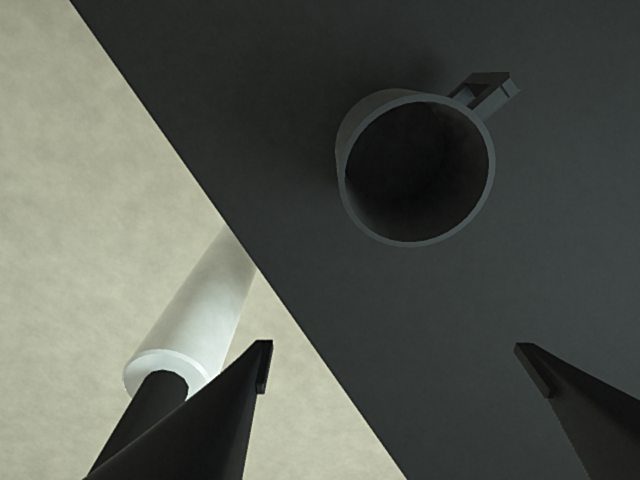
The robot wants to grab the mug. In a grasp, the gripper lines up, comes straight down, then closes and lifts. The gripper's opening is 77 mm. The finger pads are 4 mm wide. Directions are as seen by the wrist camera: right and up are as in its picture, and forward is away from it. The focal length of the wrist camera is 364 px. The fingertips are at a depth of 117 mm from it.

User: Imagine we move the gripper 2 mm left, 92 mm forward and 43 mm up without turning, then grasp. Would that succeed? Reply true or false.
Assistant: false
